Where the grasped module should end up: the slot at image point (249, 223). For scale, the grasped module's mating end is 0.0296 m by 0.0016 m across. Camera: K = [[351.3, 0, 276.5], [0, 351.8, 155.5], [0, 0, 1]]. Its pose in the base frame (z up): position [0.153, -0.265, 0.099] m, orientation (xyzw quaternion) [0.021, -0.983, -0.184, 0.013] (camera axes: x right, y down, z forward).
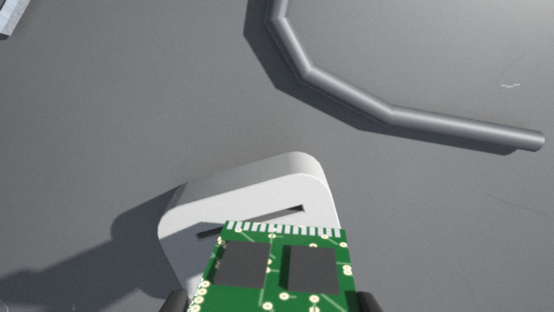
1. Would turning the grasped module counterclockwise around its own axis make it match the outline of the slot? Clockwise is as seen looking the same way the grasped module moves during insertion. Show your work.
Across its leading end, its midline runs from (226,222) to (344,231)
Matched to the slot, that would run from (229,238) to (343,214)
So it's rolled about 19° clockwise
Final answer: yes

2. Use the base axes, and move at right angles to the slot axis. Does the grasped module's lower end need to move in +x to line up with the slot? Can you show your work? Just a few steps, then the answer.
Move right ≈ -9.3 mm, along [-1.00, -0.02, 0.00]
Move away from the camera ≈ 3.6 mm, along [-0.02, 1.00, 0.00]
x: -9.3 × -1.0 + 3.6 × -0.02 = 9.2 mm
Final answer: yes

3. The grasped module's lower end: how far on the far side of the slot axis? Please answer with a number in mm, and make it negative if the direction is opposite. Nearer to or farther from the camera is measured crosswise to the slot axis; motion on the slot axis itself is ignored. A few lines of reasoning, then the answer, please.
Leading end at (284,227), slot at (249,223)
Gap along the axis ≈ 7.3 mm
Pushed straight in, it lands at (283,212)
Its miss has a component of 11.7 px towards the camera
Scale that way ≈ 3.21 px/mm
Offset = 11.7 / 3.21 = 3.6 mm
Final answer: -3.6

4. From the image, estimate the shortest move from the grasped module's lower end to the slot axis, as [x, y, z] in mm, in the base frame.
[9.2, 3.8, 0.0]

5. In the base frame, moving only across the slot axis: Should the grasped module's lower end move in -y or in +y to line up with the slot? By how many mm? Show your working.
Move right ≈ -9.3 mm, along [-1.00, -0.02, 0.00]
Move away from the camera ≈ 3.6 mm, along [-0.02, 1.00, 0.00]
y: -9.3 × -0.02 + 3.6 × 1.0 = 3.8 mm
Final answer: +y, 3.8 mm

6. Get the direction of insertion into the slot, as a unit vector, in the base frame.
[0.00, 0.00, -1.00]

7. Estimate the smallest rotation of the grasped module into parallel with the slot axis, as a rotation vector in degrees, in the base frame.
[-1, -6, 0]

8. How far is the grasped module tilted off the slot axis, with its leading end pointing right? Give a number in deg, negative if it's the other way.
+6

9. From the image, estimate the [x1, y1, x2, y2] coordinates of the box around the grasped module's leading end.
[226, 219, 344, 234]

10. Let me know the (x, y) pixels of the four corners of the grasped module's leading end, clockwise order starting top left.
(226,219), (344,228), (344,234), (226,225)

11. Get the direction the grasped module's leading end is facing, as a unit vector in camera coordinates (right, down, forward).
[0.09, -0.34, 0.94]
